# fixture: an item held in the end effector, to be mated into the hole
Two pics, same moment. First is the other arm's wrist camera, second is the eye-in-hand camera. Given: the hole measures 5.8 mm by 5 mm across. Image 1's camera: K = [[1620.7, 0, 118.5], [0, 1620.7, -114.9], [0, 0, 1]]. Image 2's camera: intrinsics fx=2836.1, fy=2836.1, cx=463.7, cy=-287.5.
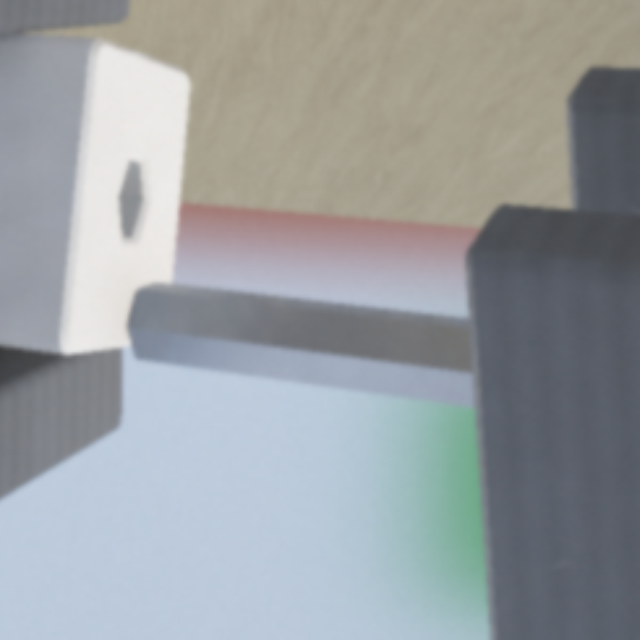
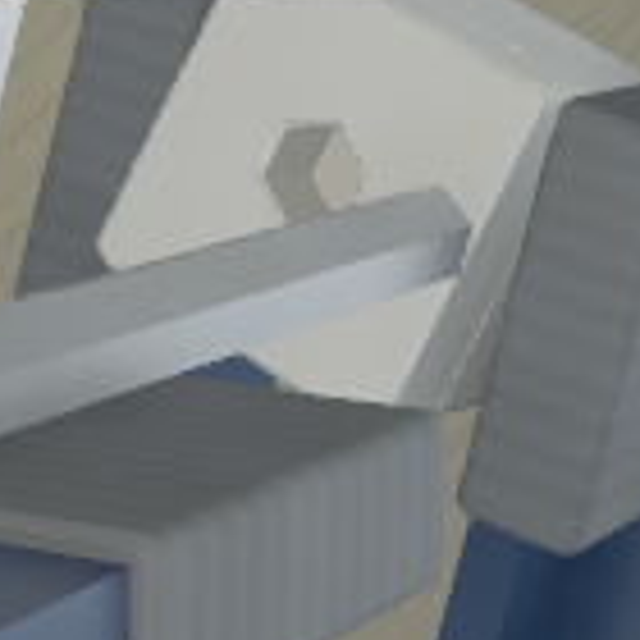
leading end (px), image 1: (141, 319)
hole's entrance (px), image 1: (134, 199)
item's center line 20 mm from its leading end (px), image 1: (442, 358)
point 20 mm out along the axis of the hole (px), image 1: (441, 230)
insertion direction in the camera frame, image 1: [-0.94, -0.03, 0.35]
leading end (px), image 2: (430, 233)
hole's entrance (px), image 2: (310, 175)
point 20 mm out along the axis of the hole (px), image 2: (122, 179)
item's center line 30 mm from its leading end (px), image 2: (103, 335)
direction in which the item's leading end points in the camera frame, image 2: [0.43, 0.03, 0.90]
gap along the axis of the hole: 0.9 mm
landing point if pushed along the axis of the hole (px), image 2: (437, 232)
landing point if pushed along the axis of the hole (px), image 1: (128, 317)

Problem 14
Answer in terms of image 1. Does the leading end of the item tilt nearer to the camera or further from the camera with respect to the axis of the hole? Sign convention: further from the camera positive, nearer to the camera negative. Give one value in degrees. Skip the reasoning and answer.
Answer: +7

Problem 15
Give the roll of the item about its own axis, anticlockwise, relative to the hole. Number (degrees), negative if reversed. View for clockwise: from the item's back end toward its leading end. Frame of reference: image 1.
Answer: +9

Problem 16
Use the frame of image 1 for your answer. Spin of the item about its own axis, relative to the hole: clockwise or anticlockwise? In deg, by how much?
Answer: anticlockwise, 9°
